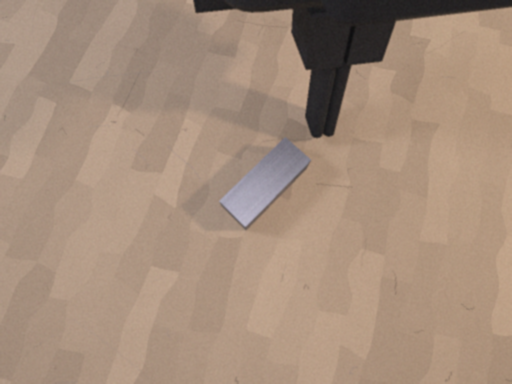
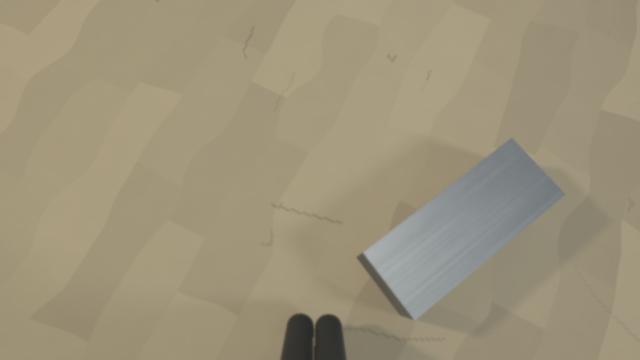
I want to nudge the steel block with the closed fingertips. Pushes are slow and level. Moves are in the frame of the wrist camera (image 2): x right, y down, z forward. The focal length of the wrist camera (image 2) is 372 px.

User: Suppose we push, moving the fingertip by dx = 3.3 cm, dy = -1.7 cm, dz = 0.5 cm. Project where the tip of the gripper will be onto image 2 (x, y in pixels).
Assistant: (428, 285)

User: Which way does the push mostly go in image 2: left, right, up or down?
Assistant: right

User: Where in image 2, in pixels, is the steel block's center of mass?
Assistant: (455, 227)

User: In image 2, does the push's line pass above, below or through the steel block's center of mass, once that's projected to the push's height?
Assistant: Below it

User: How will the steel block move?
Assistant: It slides, and turns counterclockwise by about 10° (seen from above).

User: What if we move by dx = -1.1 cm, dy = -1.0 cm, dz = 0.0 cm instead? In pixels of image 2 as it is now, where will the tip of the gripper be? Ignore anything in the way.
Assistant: (273, 317)
